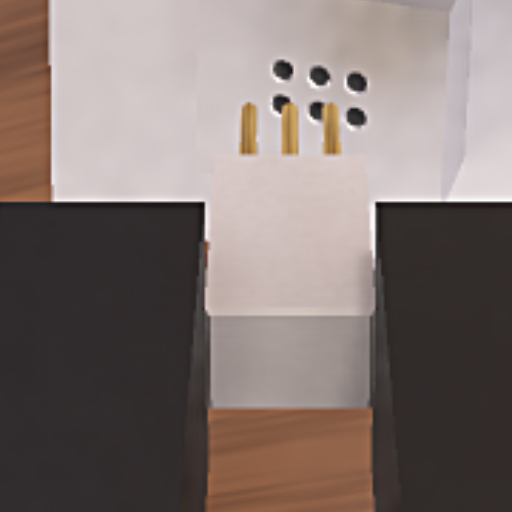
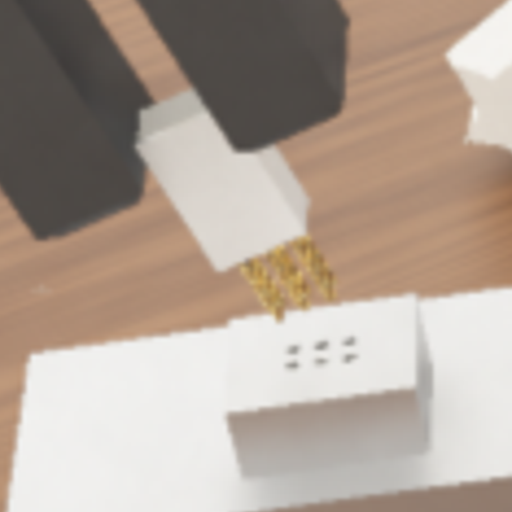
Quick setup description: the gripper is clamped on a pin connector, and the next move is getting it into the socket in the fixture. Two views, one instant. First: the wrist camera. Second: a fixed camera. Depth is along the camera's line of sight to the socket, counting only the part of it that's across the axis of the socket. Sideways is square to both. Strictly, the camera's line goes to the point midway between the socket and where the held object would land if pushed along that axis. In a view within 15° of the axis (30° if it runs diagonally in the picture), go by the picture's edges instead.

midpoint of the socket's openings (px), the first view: [318, 94]
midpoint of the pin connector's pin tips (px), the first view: [290, 127]
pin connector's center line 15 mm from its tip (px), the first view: [290, 275]
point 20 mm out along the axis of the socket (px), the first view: [216, 255]
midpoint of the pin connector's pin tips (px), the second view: [307, 301]
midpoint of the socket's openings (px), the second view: [321, 352]
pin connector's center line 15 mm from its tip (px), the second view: [222, 171]
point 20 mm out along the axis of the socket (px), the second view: [274, 169]
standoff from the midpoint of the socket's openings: 6.2 mm
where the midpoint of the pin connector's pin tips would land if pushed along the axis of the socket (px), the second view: [321, 357]
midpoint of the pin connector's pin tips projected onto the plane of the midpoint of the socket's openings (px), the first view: [318, 84]
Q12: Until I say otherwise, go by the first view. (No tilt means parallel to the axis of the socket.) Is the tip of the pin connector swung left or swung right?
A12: It's swung left.
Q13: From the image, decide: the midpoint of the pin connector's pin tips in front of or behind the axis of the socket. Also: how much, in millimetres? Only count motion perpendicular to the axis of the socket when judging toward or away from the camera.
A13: 0.6 mm in front
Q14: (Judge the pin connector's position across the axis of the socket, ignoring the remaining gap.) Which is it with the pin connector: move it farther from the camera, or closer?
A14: Move it farther from the camera, 0.6 mm.
